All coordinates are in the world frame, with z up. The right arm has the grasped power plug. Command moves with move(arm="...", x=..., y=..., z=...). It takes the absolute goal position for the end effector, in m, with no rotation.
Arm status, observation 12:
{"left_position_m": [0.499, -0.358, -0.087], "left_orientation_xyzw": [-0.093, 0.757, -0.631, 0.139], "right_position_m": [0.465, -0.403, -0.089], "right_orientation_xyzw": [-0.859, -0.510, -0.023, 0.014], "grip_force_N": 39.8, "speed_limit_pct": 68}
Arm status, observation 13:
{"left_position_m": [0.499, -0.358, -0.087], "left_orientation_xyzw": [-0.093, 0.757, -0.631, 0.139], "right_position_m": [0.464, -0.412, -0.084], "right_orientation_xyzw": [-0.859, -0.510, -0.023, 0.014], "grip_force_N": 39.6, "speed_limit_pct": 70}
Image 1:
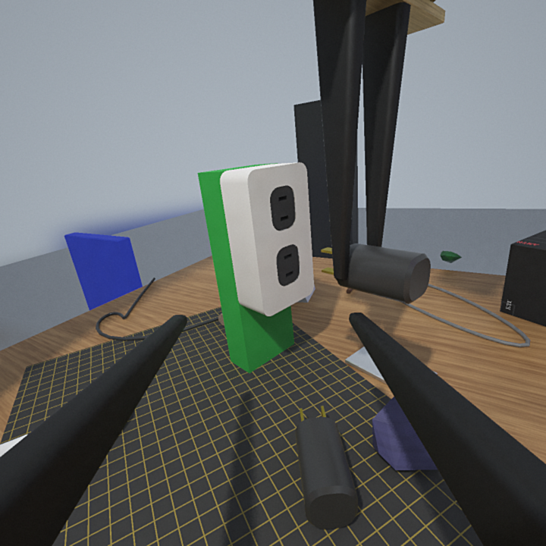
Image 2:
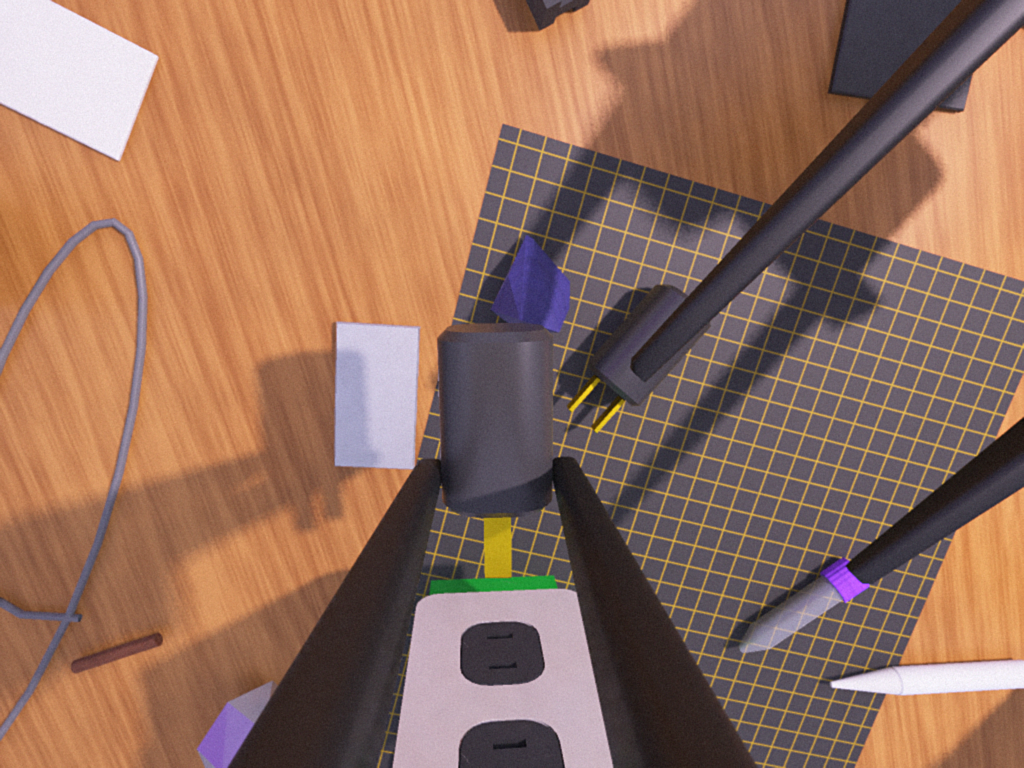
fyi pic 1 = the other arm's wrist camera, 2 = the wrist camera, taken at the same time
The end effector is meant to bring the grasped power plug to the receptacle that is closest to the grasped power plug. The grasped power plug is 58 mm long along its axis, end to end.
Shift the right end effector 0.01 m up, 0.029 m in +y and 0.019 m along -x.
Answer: move(arm="right", x=0.445, y=-0.383, z=-0.074)

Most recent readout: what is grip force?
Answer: 39.6 N
